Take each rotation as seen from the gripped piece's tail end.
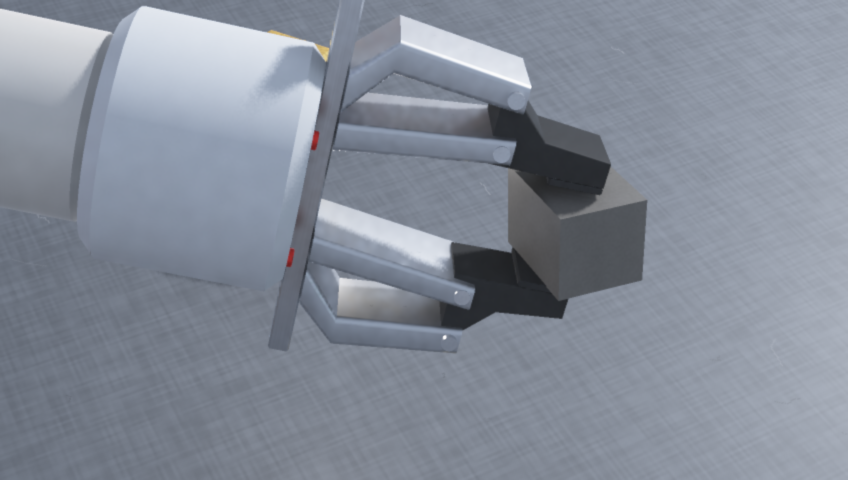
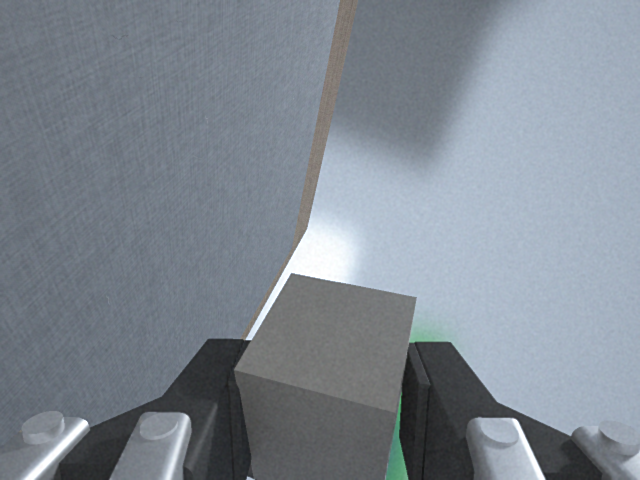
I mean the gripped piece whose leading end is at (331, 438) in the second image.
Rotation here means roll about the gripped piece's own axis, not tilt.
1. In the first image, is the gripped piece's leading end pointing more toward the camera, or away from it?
Toward
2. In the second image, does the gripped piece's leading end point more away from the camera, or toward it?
Away
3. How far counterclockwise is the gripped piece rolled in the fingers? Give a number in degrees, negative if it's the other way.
-16
